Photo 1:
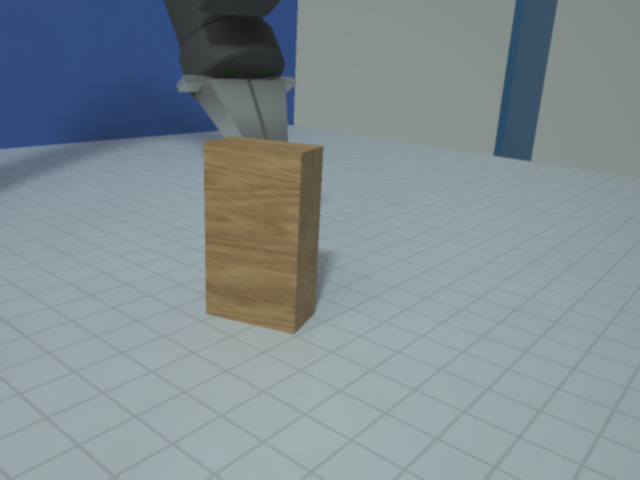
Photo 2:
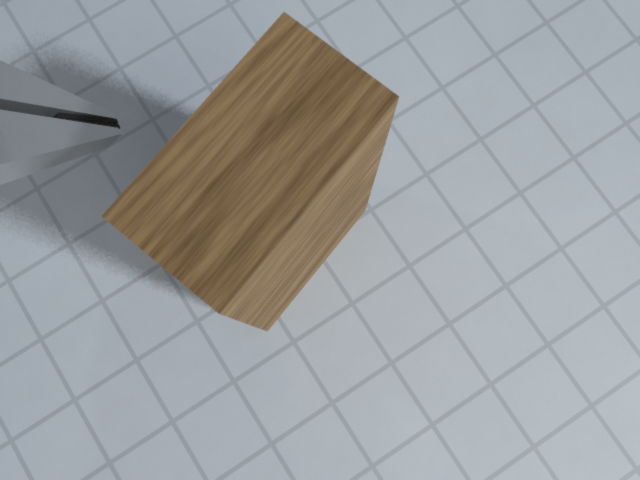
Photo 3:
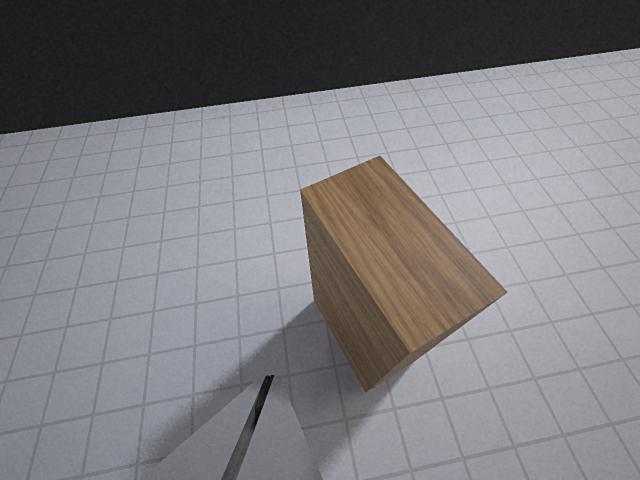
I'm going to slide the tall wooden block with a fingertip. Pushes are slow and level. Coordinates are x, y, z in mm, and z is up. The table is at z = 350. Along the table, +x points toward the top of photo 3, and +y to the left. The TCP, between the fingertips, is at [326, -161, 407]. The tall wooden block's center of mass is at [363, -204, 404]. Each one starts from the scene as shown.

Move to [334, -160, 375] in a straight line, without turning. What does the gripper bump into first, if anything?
Nothing

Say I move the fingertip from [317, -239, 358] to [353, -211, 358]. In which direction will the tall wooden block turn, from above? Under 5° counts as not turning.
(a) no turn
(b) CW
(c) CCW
a

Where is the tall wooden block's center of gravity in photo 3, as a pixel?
[371, 297]
